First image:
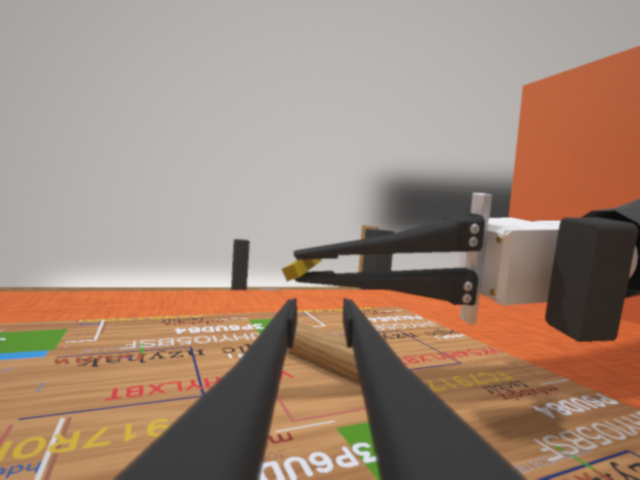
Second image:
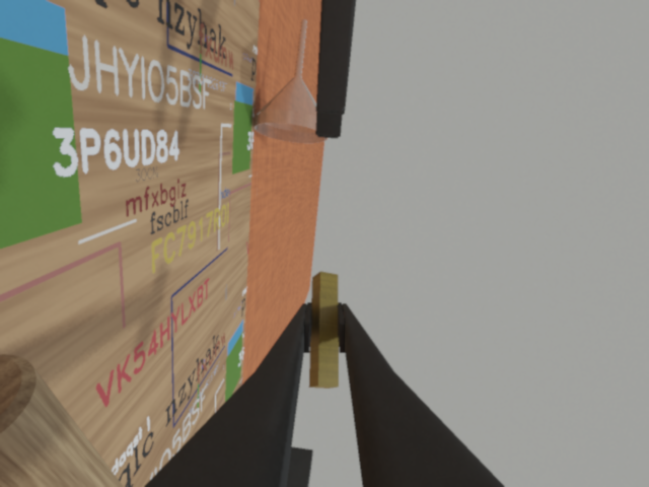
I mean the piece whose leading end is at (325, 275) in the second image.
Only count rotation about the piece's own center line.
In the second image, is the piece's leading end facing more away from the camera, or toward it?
away

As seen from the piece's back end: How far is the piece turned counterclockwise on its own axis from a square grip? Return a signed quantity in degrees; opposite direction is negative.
-26

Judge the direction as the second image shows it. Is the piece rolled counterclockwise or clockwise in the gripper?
clockwise

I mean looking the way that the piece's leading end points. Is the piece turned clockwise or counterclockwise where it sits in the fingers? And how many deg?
26° clockwise

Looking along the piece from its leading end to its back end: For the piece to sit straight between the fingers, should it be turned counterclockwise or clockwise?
clockwise
